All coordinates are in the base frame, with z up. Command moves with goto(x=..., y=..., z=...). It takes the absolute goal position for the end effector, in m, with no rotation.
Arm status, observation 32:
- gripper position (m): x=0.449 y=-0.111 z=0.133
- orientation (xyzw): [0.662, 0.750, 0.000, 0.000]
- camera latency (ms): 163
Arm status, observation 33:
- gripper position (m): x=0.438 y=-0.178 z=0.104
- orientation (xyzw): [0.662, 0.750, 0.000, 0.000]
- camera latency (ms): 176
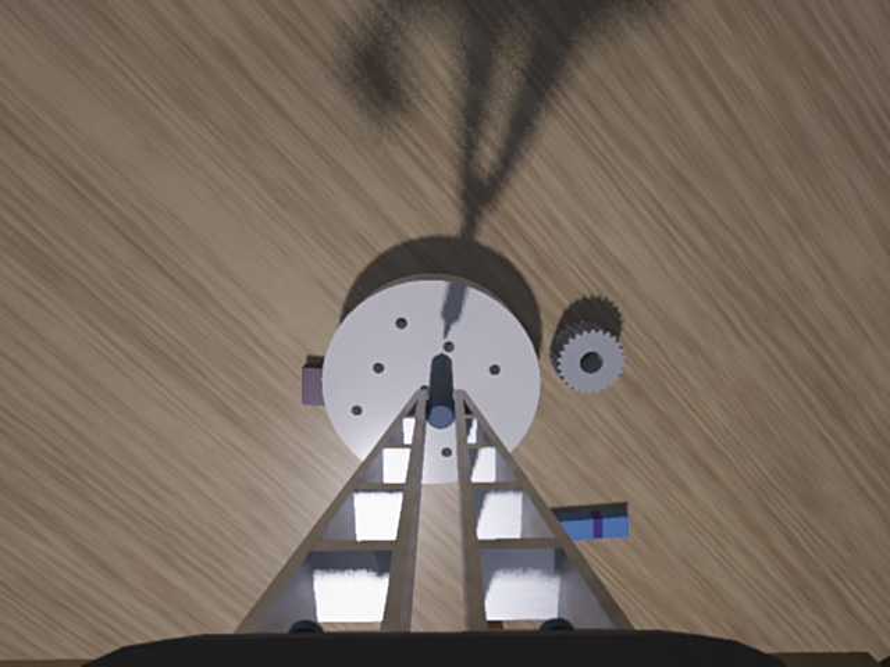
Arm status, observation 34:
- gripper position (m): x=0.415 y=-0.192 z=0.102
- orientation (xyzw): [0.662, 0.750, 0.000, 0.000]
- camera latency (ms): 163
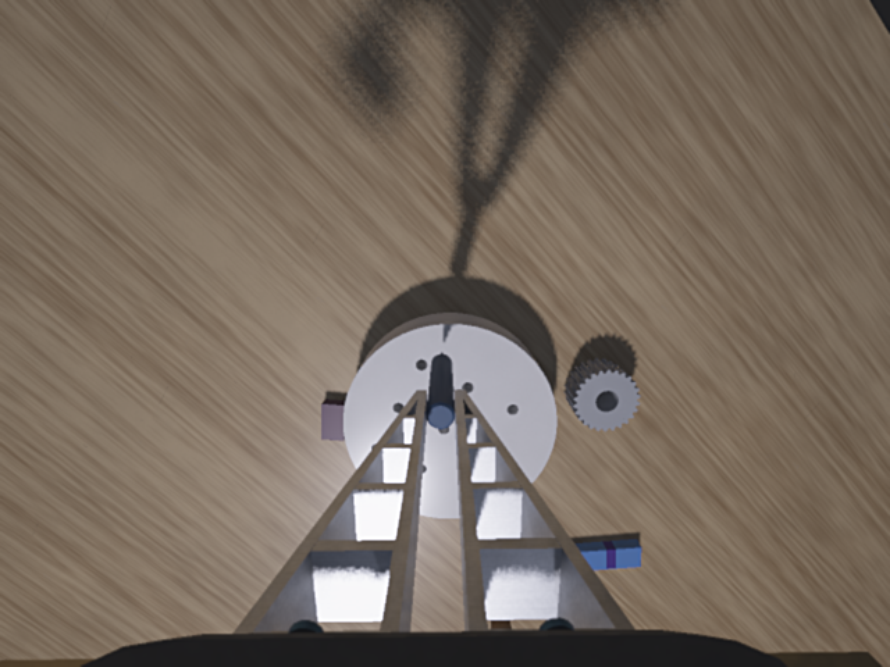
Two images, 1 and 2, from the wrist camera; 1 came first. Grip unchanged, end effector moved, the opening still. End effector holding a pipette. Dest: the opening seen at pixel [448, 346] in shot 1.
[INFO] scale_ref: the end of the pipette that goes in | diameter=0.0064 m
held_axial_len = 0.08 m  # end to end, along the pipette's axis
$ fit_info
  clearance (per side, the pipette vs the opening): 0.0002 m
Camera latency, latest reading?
163 ms

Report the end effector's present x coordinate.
0.415

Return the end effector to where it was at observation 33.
goto(x=0.438, y=-0.178, z=0.104)
